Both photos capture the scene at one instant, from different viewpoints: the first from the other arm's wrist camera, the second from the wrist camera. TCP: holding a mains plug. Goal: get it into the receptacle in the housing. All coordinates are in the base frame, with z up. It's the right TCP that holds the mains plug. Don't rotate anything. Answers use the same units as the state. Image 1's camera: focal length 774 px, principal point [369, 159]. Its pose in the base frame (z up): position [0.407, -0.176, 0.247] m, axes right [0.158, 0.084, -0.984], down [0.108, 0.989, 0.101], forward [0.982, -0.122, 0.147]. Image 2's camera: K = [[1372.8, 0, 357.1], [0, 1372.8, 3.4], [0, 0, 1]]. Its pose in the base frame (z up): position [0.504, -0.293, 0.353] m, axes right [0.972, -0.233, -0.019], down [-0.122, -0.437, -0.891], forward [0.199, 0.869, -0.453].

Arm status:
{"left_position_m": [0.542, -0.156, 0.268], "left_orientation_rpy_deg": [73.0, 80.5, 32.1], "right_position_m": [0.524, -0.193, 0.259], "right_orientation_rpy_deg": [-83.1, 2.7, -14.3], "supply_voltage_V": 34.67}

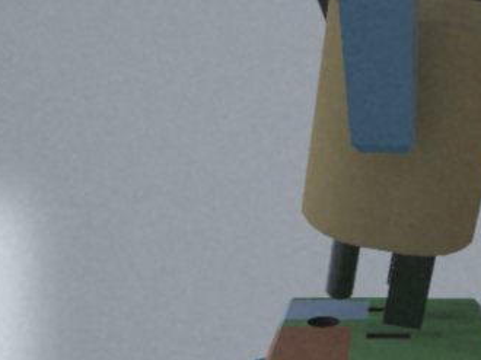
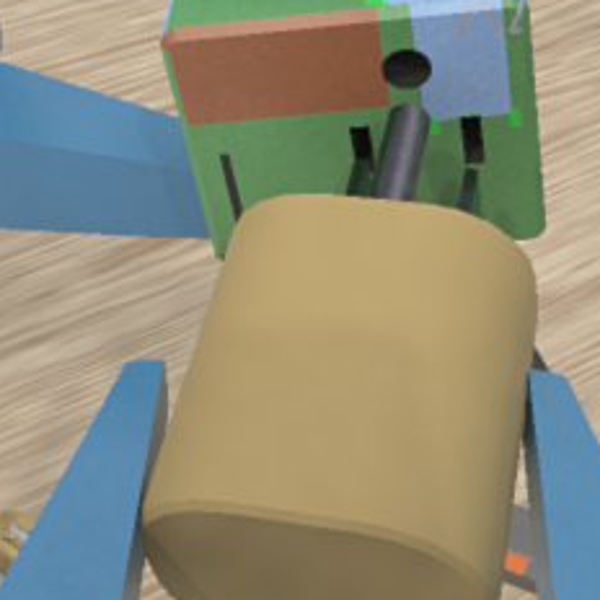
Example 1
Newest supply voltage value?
34.67 V
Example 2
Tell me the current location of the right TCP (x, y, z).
[0.524, -0.193, 0.259]
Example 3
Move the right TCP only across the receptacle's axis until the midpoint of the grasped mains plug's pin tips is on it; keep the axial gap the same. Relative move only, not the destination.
[0.000, 0.000, 0.003]
